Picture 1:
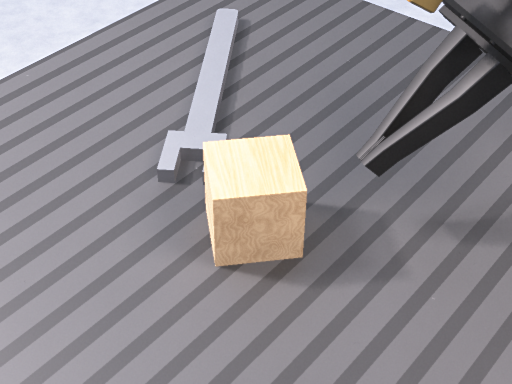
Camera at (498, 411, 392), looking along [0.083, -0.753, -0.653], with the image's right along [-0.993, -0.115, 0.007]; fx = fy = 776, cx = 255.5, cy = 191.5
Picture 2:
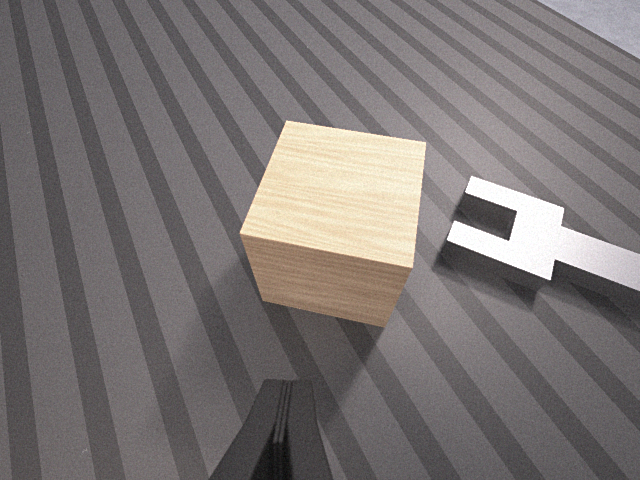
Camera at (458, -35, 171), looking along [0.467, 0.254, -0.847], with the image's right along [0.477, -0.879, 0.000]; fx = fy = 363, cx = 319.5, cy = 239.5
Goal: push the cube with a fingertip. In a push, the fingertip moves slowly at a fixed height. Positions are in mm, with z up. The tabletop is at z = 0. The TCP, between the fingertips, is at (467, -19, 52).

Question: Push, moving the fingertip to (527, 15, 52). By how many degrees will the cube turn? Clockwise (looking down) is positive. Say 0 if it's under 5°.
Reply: 18
